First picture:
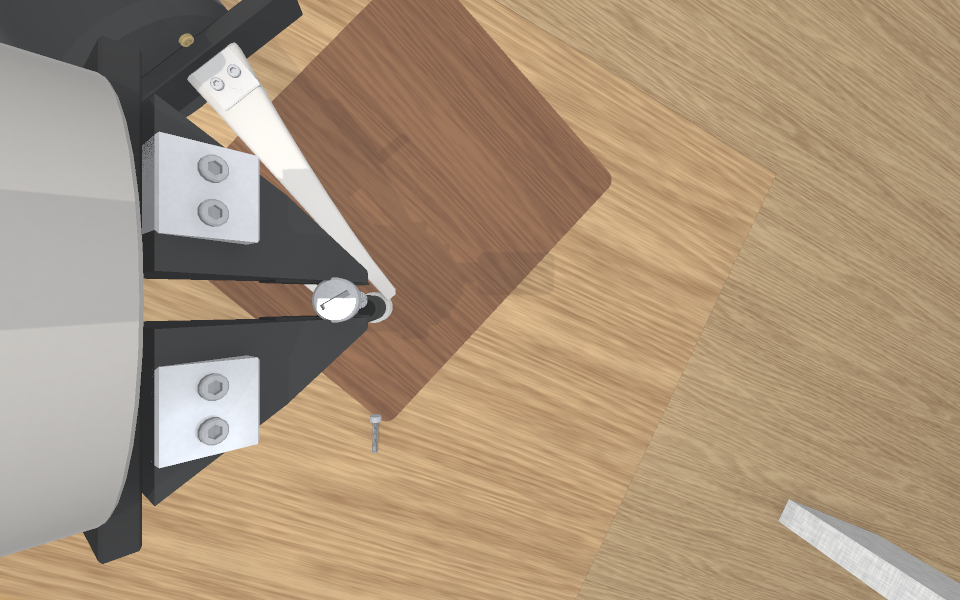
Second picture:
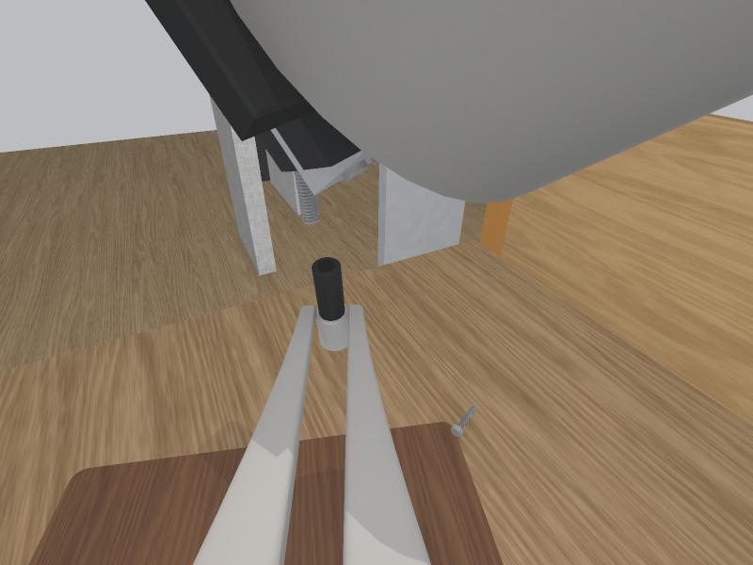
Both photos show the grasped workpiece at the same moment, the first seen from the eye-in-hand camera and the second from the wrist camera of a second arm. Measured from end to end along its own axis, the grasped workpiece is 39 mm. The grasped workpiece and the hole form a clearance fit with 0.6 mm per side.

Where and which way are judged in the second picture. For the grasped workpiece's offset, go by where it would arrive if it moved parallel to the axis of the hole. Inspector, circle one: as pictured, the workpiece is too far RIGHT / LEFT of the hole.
Left

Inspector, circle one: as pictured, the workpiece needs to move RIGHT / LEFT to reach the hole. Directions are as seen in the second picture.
Right

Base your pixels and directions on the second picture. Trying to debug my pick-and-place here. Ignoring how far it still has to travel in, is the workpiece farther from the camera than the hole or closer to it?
Closer

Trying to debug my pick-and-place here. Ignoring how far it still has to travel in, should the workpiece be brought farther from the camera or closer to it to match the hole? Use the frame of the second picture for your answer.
Farther
